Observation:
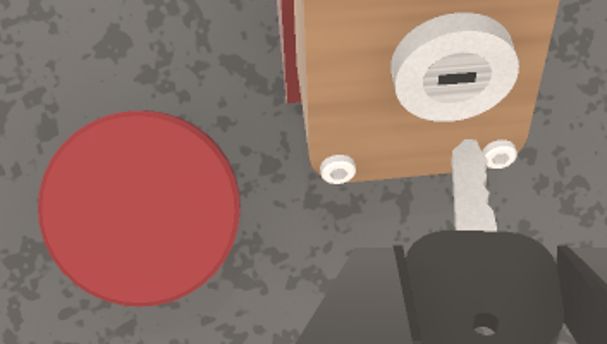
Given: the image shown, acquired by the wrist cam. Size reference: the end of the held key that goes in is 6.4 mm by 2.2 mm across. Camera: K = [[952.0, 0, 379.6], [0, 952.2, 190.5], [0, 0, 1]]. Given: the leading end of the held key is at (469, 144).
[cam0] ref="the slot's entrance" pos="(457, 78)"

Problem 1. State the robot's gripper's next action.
Swing the held key's back end 7° right and 10° to the far side, pivoting on its tip. Move the held key 1.0 mm right and 4.2 mm to the near side. Then push it straight in.
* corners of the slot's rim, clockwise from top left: (438, 74), (476, 71), (475, 82), (437, 85)
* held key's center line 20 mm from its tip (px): (476, 228)
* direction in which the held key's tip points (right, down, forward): [0.02, -0.69, 0.73]
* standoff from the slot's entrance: 11.8 mm
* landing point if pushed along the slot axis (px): (456, 95)
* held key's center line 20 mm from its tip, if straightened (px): (495, 238)
